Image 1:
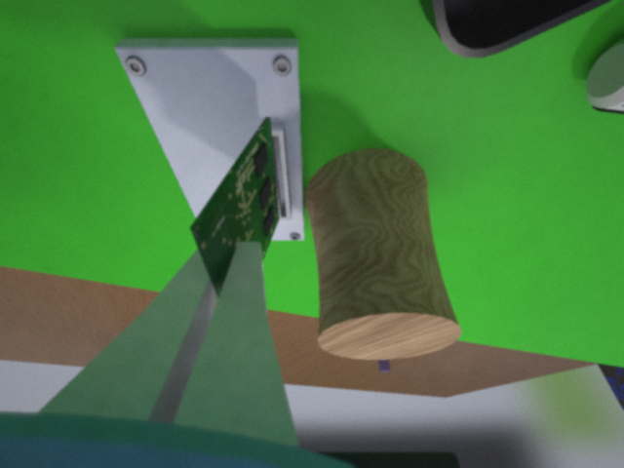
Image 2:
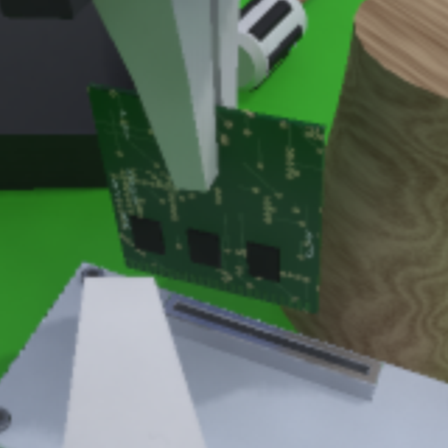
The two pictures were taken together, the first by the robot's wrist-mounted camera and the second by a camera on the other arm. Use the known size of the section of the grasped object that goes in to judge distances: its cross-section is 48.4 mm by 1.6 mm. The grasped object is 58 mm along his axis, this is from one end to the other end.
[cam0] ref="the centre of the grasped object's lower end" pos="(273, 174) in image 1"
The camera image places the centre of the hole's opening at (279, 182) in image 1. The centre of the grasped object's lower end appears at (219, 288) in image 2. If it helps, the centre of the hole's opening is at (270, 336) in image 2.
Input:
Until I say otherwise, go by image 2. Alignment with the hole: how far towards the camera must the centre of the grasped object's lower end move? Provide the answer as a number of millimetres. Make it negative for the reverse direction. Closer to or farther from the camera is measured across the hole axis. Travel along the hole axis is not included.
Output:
+2
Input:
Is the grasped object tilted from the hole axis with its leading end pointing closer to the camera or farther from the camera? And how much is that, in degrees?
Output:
9 deg farther
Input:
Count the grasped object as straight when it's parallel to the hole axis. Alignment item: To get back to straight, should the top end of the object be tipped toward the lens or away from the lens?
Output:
The top end should be tipped 9° away from the lens.
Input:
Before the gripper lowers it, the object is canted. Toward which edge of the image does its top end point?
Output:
Left
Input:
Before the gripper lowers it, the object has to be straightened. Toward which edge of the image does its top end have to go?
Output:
Right
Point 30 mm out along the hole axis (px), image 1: (274, 232)
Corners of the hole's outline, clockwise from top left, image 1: (271, 136), (277, 136), (286, 217), (281, 217)
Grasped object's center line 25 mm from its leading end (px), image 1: (254, 214)
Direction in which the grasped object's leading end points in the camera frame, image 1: [0.18, -0.70, 0.69]
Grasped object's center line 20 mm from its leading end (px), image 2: (214, 233)
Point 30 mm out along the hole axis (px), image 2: (290, 246)
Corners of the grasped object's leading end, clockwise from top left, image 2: (130, 263), (317, 309), (315, 314), (127, 268)
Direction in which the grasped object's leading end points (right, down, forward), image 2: [0.10, 0.64, 0.76]
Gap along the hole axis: 11 mm
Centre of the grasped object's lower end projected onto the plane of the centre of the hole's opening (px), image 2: (214, 319)
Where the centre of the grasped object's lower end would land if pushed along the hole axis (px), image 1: (275, 157)
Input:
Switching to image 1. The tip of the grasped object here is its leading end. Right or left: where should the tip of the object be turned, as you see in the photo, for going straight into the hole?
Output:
left
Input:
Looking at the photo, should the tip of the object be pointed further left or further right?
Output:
It should be pointed further left.
